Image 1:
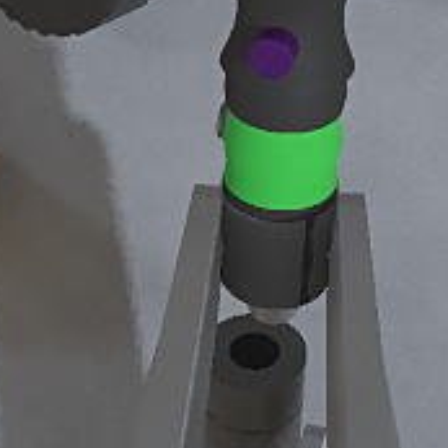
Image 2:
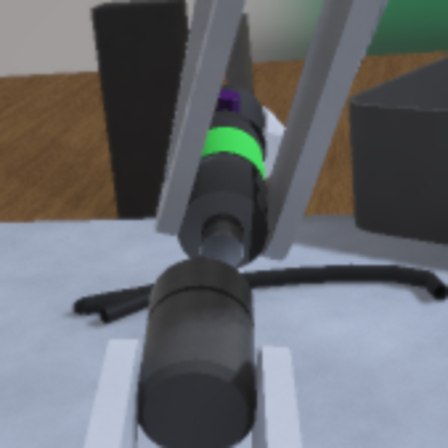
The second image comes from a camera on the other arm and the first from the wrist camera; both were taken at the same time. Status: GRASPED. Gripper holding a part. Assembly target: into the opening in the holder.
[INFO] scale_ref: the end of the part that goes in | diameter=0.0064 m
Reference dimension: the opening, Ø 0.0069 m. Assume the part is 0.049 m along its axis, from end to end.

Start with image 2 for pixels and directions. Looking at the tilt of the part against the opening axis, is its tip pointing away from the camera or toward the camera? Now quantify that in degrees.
away, 1 degree
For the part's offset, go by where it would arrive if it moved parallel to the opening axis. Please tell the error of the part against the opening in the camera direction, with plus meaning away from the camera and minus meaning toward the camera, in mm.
-2.1 mm
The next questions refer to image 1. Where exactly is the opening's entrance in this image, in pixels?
[254, 350]
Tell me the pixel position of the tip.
[272, 307]
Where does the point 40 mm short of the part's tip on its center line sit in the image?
[289, 28]
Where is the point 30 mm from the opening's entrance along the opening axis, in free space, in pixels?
[263, 166]
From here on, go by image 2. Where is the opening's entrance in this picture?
[201, 302]
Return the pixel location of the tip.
[222, 252]
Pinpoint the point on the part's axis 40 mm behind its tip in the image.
[225, 140]
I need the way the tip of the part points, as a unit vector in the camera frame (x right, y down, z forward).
[-0.01, 0.45, -0.89]
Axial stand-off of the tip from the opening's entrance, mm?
10.3 mm
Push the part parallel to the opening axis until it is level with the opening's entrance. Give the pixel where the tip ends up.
[221, 290]
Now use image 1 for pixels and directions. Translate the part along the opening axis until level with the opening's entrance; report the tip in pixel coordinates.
[269, 366]
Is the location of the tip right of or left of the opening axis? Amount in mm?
right, 2.1 mm
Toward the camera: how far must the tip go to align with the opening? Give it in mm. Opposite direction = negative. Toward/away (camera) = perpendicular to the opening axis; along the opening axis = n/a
-2.7
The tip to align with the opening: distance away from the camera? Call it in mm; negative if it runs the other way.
+2.7
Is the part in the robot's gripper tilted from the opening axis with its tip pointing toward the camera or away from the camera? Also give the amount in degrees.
away, 1 degree
